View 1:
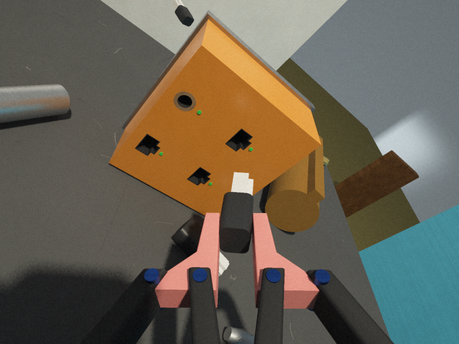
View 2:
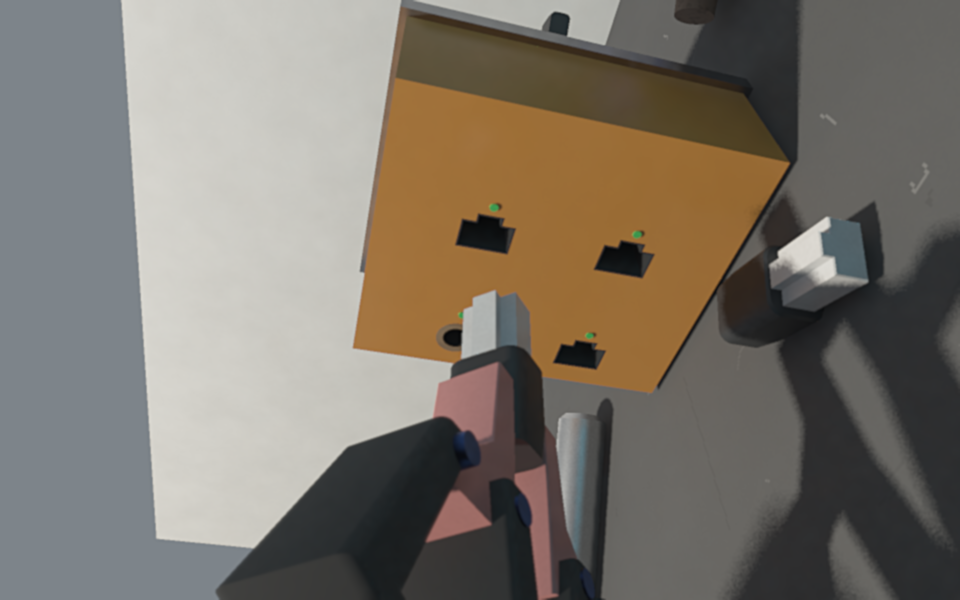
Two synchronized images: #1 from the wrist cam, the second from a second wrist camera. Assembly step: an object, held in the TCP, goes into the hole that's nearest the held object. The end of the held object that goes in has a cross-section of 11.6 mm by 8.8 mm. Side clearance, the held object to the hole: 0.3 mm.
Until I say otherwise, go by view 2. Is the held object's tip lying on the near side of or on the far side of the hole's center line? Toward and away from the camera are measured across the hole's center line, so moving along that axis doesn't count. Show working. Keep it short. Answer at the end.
View 2: tip at [496, 309], hole at [485, 236]
View 1: tip at [241, 182], hole at [238, 140]
Let g be the gap along the axis, d the offset away from view 2's camera, and s the offset to the right in view 2
s ≈ 1.9 mm
In view 2 it looks 14.8 mm out along the axis: 0.59 g + 0.8 d - 0.01 s = 14.8
In view 1 it looks 19.0 mm out along the axis: 0.6 g - 0.34 d + 0.72 s = 19.0
Solving: g = 28.1 mm, d = -2.2 mm
Answer: near side
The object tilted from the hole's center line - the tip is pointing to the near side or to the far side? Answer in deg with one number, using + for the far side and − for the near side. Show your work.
If it were straight, the object would be seen about 42° from end-on
It's seen about 48° from end-on
Its rear end leans 48 - 42 = 6° to the far side, so its tip points to the near side
Answer: -6
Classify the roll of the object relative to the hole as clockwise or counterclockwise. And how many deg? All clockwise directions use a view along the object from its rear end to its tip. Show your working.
Across its tip, its midline runs from [471, 318] to [522, 301]
Matched to the hole, that would run from [468, 305] to [524, 314]
So it's rolled about 41° counterclockwise
Answer: 41° counterclockwise
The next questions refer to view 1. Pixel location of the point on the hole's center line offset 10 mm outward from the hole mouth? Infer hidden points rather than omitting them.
[238, 152]
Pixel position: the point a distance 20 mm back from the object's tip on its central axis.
[237, 213]
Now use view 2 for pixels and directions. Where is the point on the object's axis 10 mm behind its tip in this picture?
[496, 348]
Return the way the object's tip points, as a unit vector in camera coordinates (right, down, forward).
[0.01, -0.74, 0.68]
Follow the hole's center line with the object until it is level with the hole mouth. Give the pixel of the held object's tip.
[492, 228]
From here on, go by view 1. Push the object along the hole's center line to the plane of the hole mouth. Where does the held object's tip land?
[241, 144]
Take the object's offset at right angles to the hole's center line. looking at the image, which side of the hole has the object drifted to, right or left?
right
